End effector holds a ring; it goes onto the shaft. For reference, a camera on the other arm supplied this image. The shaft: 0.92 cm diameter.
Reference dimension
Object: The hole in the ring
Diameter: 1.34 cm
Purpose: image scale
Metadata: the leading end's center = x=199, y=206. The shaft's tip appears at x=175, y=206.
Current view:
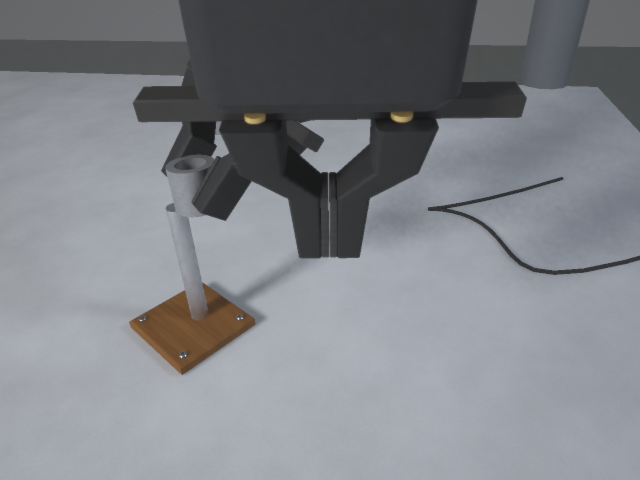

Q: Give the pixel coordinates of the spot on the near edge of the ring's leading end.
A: x=201, y=216
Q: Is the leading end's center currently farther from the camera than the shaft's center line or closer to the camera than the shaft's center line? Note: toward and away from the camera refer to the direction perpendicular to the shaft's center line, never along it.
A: Closer
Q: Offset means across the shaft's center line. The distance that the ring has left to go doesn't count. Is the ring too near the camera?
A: Yes
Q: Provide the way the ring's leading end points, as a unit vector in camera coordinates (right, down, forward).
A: [0.06, 0.85, 0.52]
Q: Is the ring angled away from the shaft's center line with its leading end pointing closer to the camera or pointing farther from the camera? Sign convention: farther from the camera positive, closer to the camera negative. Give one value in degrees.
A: -2
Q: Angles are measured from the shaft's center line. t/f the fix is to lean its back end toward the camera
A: true
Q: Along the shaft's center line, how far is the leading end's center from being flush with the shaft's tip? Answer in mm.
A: 2.3 mm
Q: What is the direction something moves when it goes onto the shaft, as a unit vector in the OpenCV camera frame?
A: [0.03, 0.83, 0.55]
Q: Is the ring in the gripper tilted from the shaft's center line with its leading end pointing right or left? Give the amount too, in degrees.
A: Right, 1 degree
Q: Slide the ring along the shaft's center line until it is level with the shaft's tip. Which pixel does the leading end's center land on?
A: x=200, y=210
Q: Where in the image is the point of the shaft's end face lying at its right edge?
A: x=185, y=205
